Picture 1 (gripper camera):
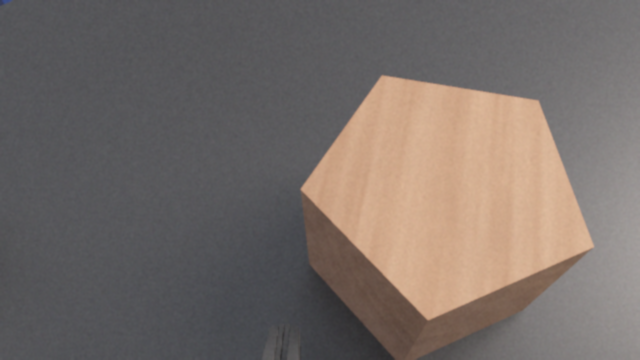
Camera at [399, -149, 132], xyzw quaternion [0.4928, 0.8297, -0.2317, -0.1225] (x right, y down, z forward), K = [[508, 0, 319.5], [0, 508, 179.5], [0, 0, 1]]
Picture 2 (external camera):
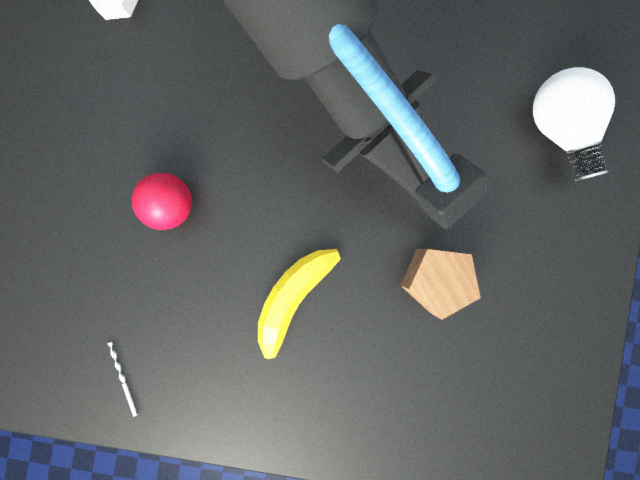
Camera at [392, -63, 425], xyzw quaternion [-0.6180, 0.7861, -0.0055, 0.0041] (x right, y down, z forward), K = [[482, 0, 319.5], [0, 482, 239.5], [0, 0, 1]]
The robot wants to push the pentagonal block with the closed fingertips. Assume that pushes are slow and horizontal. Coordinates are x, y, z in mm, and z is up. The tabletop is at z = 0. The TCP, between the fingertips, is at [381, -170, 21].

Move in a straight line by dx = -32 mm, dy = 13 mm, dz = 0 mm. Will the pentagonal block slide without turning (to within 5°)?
Yes

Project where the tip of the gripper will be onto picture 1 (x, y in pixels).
[401, 242]

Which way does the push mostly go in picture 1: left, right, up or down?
right

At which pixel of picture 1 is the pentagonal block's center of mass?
[430, 221]

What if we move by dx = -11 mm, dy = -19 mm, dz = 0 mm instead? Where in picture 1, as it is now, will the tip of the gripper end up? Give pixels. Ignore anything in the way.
[238, 253]

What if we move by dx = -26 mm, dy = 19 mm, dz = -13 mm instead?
[406, 291]
